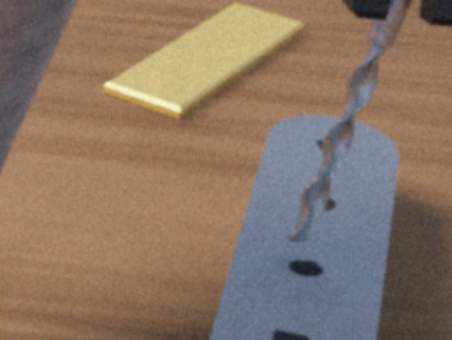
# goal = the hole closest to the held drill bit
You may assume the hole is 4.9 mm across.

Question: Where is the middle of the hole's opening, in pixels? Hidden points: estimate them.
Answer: [305, 267]
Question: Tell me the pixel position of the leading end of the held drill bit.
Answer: [297, 238]
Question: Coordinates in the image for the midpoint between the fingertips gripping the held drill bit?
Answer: [402, 19]
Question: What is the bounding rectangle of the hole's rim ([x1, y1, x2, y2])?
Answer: [288, 258, 322, 276]
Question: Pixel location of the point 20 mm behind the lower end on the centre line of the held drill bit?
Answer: [345, 122]
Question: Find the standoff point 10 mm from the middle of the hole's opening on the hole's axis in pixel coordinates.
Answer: [317, 208]
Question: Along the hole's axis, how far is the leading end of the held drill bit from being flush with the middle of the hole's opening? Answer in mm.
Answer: 2.2 mm
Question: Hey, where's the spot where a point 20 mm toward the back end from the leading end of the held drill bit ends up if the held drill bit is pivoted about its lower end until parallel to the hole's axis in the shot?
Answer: [321, 118]
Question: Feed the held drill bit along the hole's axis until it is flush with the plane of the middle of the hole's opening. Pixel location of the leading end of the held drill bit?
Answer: [295, 251]
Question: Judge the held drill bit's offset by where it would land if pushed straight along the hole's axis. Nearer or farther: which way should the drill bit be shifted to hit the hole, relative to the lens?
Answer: Nearer
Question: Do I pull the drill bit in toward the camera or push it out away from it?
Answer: Pull it in toward the camera, 3.8 mm.
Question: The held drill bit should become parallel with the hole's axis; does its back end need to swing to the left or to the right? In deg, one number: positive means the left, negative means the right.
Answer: 10
